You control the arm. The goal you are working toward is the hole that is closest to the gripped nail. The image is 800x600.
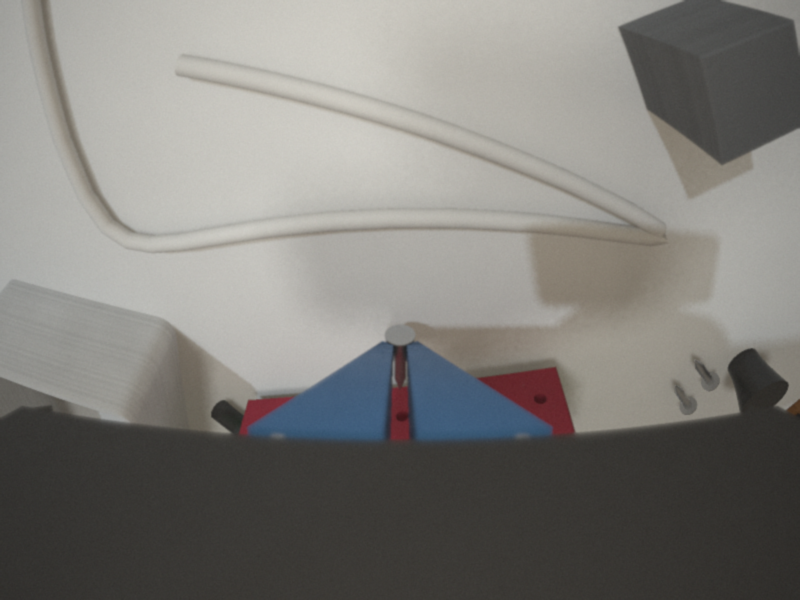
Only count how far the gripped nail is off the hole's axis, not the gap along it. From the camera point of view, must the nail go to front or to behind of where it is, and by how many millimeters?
To front, 7.5 mm

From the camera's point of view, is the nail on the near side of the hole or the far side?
The far side.

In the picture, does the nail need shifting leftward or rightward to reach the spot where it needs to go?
It needs shifting leftward.

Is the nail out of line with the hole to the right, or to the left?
right

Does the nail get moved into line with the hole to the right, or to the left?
left

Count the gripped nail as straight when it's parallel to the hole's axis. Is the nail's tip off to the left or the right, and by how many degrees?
The left, 10.0°
